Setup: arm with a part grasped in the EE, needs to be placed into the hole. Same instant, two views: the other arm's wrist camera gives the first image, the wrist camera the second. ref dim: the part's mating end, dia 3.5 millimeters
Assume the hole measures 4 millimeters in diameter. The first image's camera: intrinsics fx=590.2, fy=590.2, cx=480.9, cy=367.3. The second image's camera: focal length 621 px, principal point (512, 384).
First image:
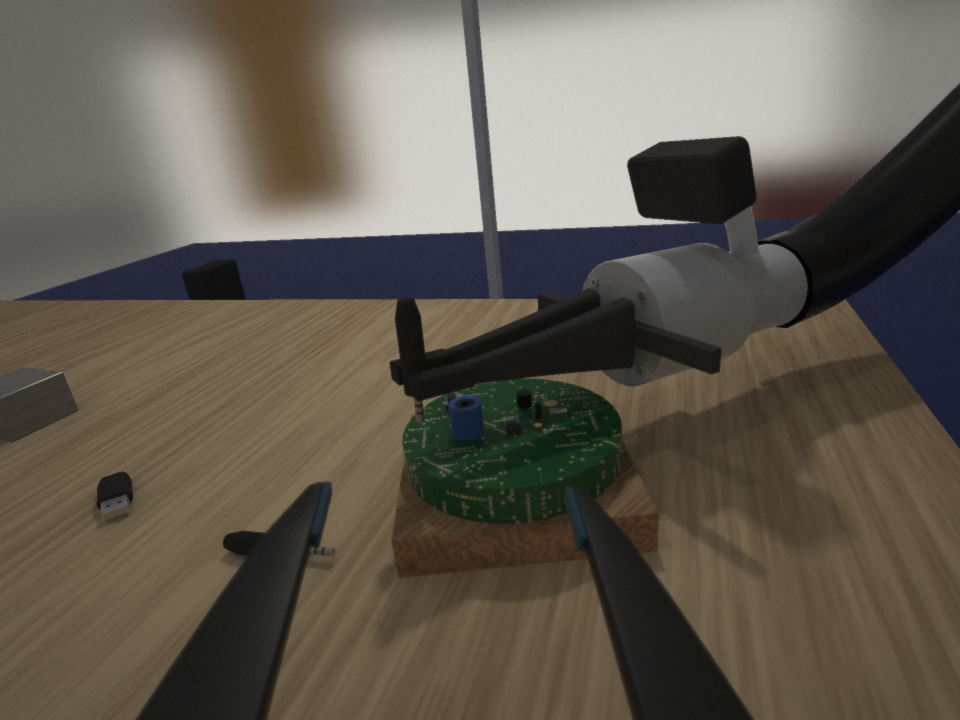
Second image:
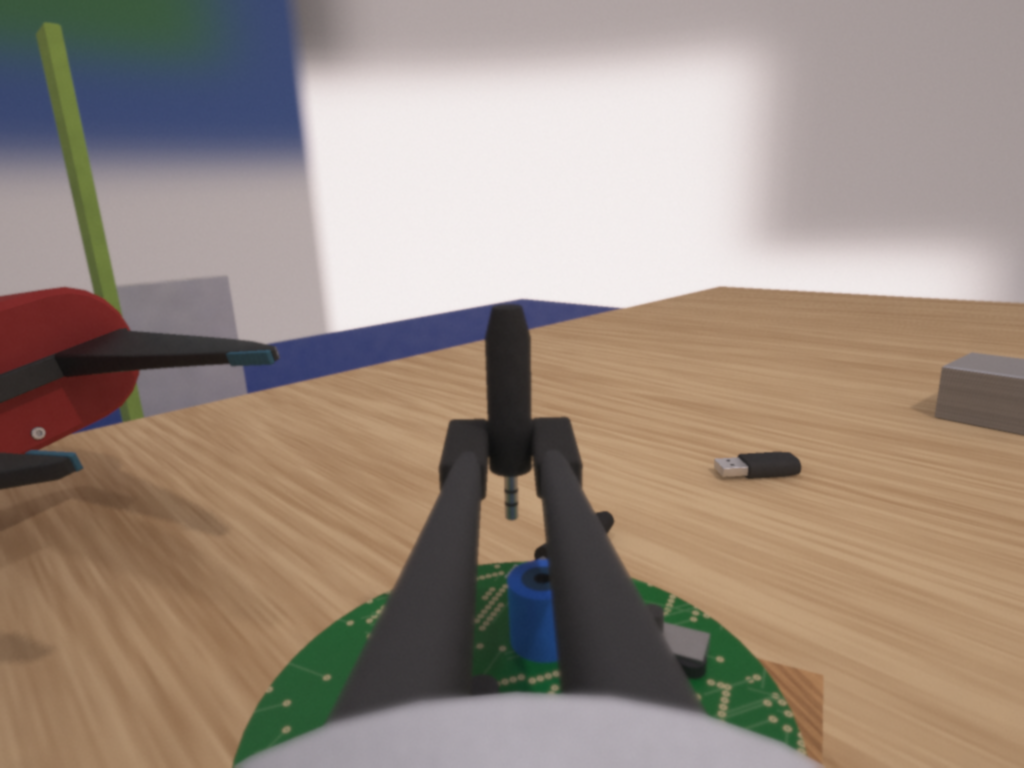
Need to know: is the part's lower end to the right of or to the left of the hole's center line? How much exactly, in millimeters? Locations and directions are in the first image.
20.3 mm left
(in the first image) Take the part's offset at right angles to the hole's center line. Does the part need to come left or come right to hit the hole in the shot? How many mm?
Right, 20.3 mm
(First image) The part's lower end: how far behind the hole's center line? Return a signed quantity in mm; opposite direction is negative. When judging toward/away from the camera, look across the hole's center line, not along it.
-14.8
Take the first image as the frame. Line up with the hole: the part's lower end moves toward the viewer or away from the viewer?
away
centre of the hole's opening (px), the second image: (542, 578)
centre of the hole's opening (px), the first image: (464, 403)
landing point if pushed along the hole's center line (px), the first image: (421, 425)
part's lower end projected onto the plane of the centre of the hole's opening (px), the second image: (512, 524)
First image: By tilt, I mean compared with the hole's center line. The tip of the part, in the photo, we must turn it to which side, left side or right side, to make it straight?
right
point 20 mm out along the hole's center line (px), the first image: (459, 362)
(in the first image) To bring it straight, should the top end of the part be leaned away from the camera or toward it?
Lean it 2 degrees toward the camera.
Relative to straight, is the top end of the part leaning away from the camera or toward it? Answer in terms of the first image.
It leans 2 degrees away from the camera.
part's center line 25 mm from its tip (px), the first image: (413, 367)
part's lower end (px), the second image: (511, 518)
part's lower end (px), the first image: (420, 421)
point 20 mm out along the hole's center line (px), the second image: (539, 492)
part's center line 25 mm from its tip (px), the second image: (509, 425)
